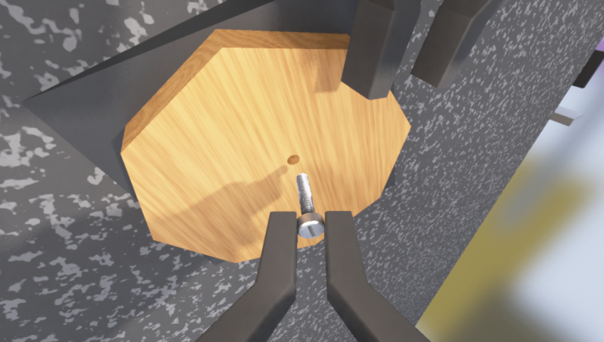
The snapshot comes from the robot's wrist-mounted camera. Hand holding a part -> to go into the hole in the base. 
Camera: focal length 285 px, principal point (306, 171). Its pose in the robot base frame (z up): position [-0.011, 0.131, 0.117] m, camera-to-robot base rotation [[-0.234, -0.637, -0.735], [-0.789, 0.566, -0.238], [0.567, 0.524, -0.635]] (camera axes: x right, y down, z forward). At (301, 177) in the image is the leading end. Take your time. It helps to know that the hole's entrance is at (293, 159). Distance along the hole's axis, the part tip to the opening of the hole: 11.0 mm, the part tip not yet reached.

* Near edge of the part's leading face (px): (300, 173)
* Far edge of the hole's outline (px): (295, 164)
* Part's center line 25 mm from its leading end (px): (311, 230)
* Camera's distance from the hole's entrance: 12.0 cm
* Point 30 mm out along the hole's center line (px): (319, 213)
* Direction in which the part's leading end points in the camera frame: [-0.14, -0.69, 0.71]
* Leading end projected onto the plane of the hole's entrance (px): (293, 159)
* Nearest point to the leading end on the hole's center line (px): (301, 177)
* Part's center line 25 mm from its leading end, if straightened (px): (325, 227)
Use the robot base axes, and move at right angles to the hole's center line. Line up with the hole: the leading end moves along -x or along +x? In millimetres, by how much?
0.0 mm
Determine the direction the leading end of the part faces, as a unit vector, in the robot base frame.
[-0.06, -0.45, -0.89]
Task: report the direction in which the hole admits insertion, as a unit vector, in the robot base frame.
[0.00, -0.27, -0.96]
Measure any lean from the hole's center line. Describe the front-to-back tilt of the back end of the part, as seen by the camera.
Leaning toward the camera
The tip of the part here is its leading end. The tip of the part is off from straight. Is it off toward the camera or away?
away
